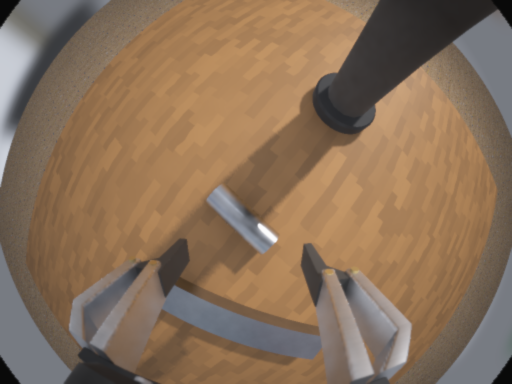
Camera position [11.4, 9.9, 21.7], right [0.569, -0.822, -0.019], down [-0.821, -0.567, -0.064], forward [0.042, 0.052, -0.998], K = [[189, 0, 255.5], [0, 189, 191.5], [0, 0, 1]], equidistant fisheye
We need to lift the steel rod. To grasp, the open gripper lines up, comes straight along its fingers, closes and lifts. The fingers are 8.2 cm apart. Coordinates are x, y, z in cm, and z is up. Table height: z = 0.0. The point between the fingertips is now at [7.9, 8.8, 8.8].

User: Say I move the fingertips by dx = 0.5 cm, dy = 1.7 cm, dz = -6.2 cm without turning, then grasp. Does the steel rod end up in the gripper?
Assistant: No.
